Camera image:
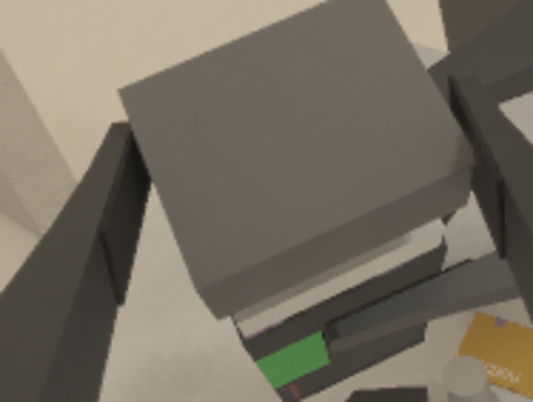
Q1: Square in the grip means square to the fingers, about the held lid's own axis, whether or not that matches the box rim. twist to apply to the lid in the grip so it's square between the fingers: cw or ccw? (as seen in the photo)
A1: cw
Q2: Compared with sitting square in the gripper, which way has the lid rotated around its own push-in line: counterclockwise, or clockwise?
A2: It has rotated counterclockwise, by 18 degrees.
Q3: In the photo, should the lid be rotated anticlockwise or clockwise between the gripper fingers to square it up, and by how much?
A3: It should be rotated 18° clockwise between the fingers.
